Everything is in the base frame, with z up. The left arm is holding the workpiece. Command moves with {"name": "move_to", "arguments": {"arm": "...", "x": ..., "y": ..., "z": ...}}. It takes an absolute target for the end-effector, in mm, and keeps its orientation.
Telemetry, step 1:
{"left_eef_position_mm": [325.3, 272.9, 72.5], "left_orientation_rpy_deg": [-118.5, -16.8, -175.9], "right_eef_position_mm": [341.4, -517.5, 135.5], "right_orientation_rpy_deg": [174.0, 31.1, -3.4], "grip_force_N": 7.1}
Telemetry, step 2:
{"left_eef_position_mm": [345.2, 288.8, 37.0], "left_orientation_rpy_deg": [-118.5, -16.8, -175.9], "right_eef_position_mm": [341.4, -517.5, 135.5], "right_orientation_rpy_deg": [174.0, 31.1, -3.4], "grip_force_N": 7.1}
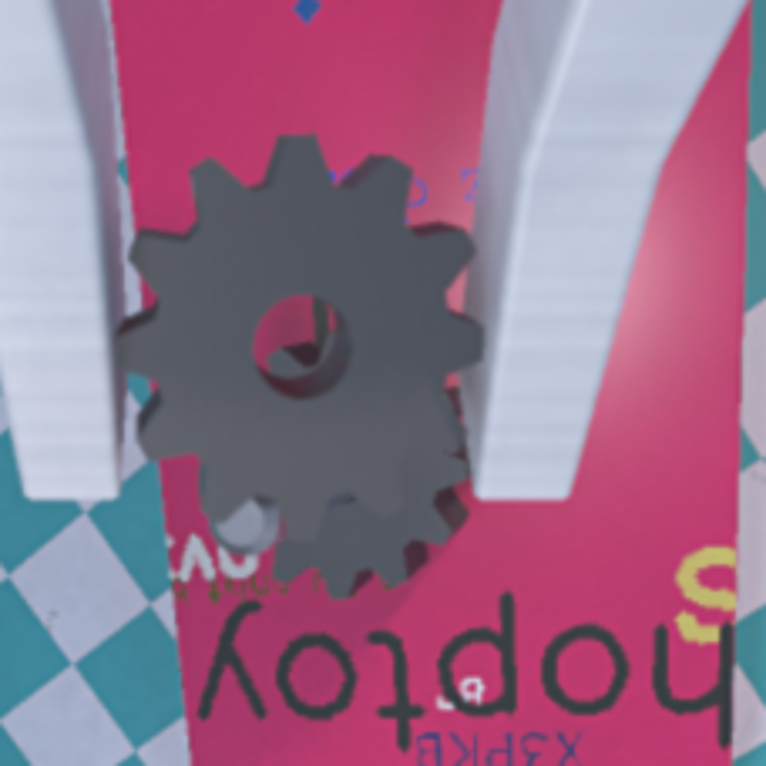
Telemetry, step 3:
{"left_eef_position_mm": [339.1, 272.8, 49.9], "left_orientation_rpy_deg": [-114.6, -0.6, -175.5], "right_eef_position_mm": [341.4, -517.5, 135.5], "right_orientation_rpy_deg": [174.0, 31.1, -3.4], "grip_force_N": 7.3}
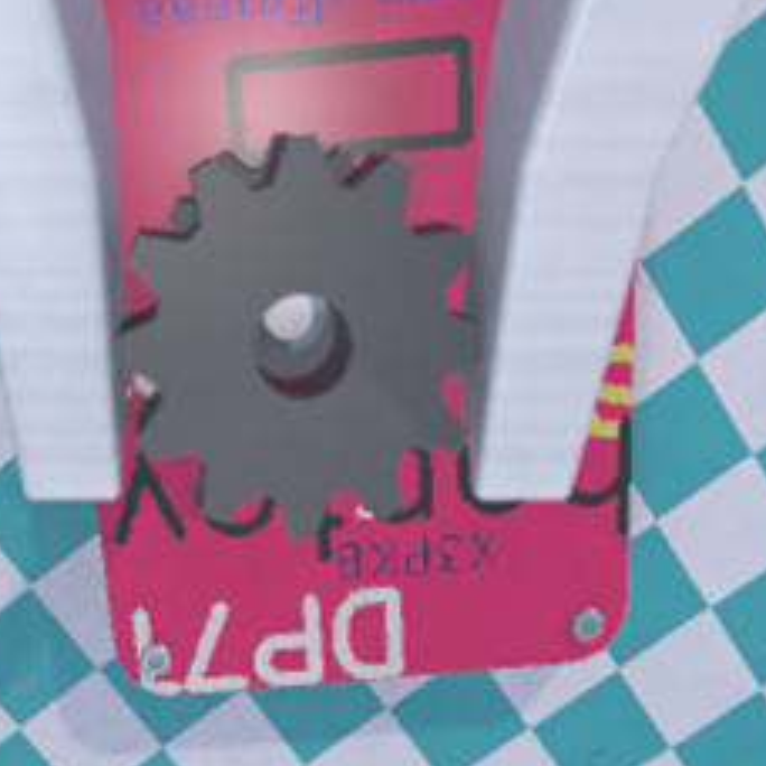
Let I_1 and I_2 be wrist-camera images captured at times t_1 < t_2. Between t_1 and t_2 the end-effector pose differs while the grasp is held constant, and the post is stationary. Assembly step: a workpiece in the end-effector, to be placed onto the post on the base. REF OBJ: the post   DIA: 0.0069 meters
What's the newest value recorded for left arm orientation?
[-114.6, -0.6, -175.5]
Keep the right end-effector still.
{"name": "move_to", "arguments": {"arm": "right", "x": 341.4, "y": -517.5, "z": 135.5}}
